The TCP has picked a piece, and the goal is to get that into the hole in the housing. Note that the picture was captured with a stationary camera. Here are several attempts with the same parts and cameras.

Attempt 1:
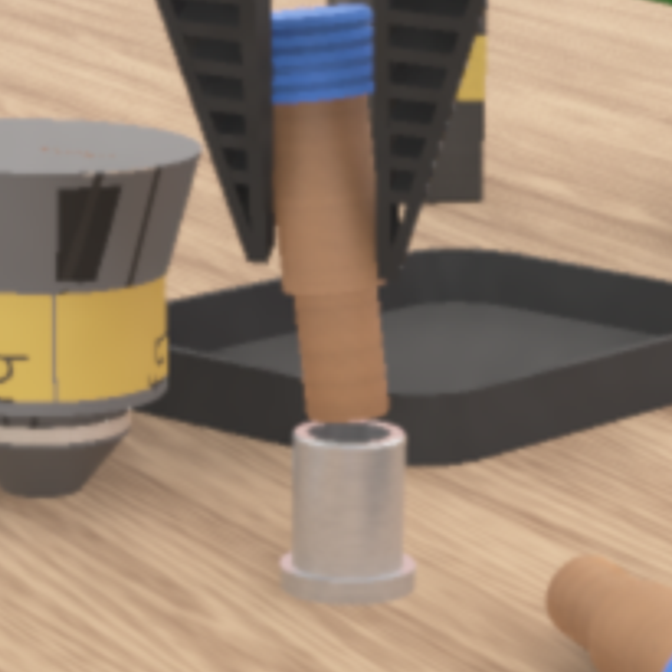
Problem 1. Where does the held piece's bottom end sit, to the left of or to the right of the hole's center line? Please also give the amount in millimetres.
Left, 0.2 mm
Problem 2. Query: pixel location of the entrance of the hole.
(349, 432)
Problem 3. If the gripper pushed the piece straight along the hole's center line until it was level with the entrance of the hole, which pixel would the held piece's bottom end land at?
(348, 432)
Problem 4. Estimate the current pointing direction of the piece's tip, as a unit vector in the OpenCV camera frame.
[0.09, 0.95, 0.29]
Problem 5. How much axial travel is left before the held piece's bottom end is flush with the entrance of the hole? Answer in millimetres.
2.9 mm

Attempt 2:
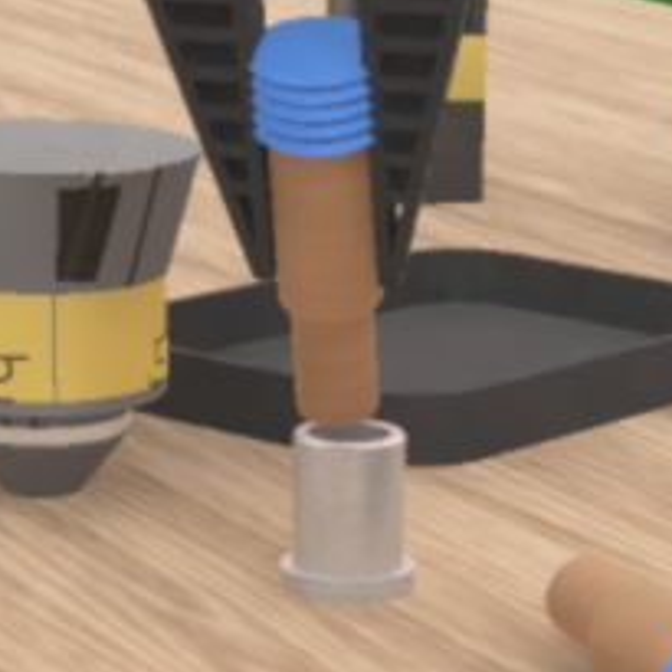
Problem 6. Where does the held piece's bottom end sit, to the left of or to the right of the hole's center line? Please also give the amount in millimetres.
Left, 1.9 mm
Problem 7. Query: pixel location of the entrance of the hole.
(349, 432)
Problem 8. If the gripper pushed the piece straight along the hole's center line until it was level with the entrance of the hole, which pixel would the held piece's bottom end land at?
(337, 431)
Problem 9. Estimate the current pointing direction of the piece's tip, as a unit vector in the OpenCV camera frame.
[0.01, 0.78, 0.62]
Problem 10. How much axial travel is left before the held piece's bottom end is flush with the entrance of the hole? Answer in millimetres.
4.2 mm

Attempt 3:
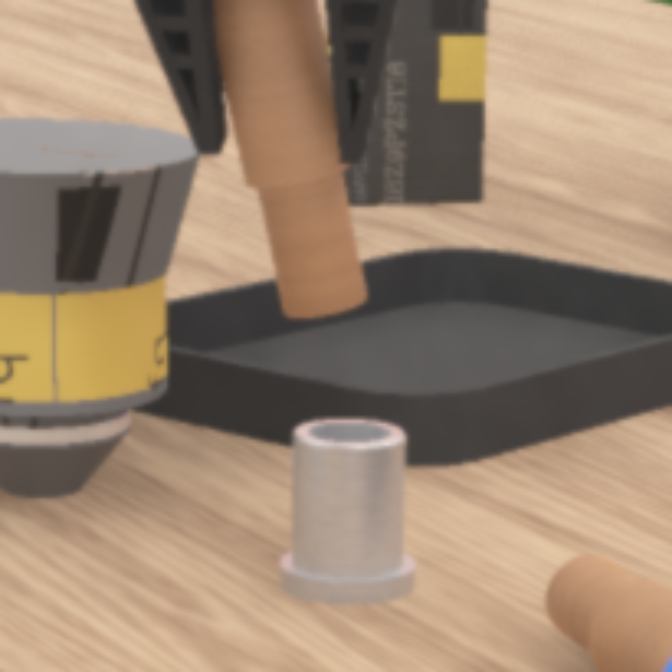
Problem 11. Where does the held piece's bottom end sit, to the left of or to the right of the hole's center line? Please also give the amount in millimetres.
Left, 3.9 mm
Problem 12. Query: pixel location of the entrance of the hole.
(349, 432)
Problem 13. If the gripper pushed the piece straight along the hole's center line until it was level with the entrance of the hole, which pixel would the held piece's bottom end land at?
(324, 457)
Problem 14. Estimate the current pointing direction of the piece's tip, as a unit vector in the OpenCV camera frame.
[0.17, 0.92, 0.35]
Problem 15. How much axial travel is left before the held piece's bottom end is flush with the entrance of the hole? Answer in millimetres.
24.3 mm

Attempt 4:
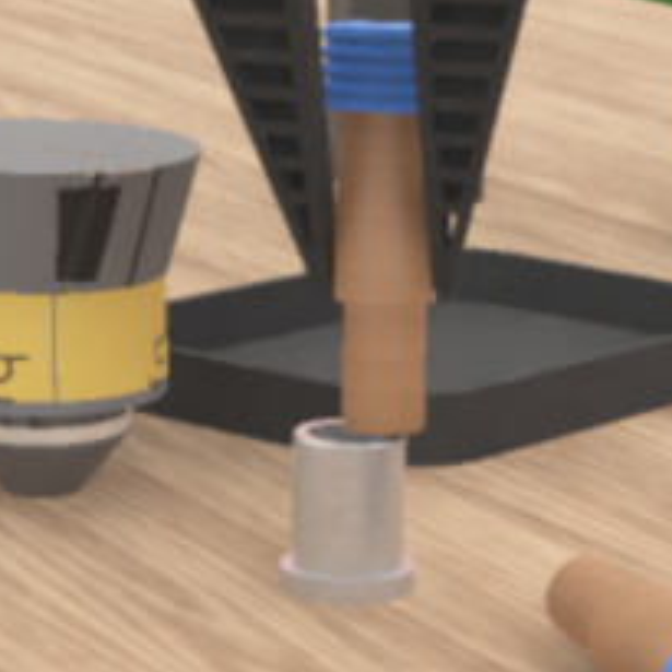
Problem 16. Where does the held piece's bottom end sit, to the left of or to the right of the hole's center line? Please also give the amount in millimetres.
Right, 5.5 mm
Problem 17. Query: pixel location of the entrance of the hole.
(349, 432)
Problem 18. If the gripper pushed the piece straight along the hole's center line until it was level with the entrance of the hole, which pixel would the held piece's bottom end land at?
(383, 432)
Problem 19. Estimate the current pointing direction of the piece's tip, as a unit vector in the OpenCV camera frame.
[-0.03, 0.97, 0.25]
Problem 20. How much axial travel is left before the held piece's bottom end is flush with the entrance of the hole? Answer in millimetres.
0.7 mm

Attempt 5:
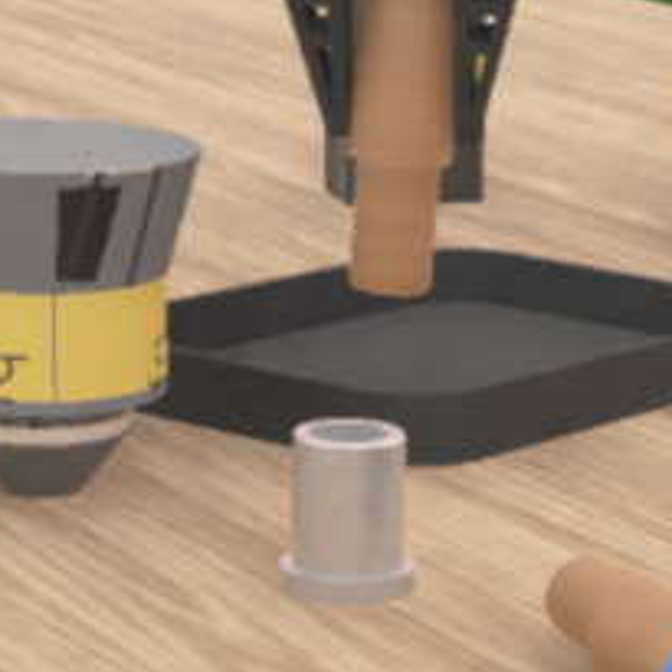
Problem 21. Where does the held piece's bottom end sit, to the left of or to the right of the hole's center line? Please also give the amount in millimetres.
Right, 6.2 mm
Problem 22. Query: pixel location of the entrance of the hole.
(349, 432)
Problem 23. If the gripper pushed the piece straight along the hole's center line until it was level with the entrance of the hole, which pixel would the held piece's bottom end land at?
(387, 428)
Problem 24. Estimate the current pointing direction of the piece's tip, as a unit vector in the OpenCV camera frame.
[-0.10, 0.92, 0.37]
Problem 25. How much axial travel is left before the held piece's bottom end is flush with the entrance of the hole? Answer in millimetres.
23.6 mm

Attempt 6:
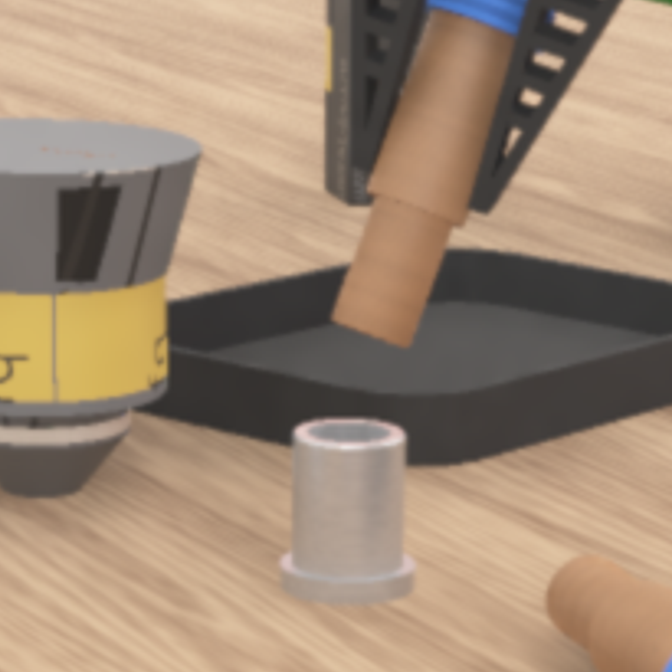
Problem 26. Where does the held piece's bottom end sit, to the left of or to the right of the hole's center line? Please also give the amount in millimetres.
Right, 3.1 mm
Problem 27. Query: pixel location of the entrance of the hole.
(349, 432)
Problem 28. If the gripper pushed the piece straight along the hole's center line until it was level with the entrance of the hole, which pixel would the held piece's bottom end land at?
(368, 437)
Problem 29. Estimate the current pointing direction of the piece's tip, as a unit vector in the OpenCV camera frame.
[-0.35, 0.93, 0.07]
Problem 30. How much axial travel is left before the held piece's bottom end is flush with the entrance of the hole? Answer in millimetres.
17.0 mm

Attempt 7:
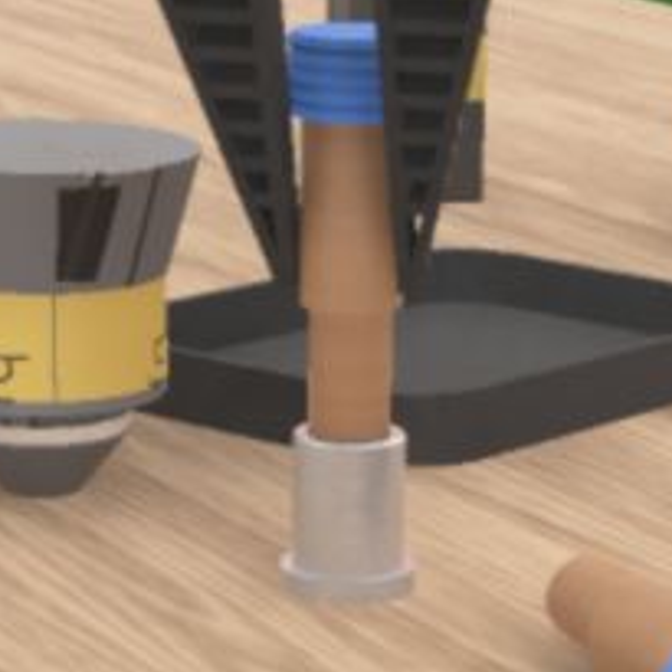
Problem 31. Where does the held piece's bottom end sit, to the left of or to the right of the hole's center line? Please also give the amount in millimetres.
0.0 mm
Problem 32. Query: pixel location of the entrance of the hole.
(349, 432)
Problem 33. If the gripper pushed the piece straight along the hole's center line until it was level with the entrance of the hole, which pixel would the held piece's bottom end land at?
(349, 432)
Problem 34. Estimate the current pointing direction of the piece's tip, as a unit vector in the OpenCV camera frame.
[-0.04, 0.94, 0.33]
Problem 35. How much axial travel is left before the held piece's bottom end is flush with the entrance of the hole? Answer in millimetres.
0.1 mm

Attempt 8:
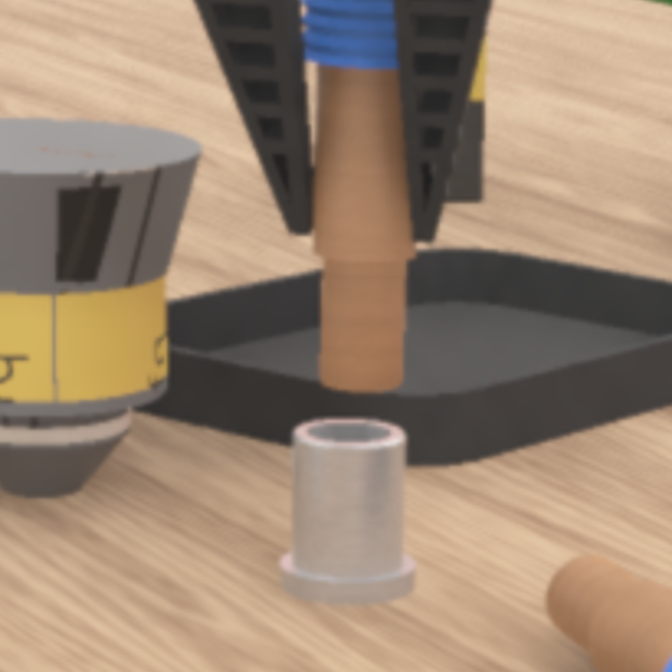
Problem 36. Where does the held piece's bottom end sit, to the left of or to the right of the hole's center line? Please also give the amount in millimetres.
Right, 1.8 mm
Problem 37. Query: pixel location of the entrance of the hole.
(349, 432)
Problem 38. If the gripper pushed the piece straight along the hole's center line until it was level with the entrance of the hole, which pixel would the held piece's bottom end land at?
(360, 438)
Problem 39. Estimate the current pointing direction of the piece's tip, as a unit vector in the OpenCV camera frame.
[-0.05, 0.94, 0.33]
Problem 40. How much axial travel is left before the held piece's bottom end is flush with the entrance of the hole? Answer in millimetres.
9.2 mm
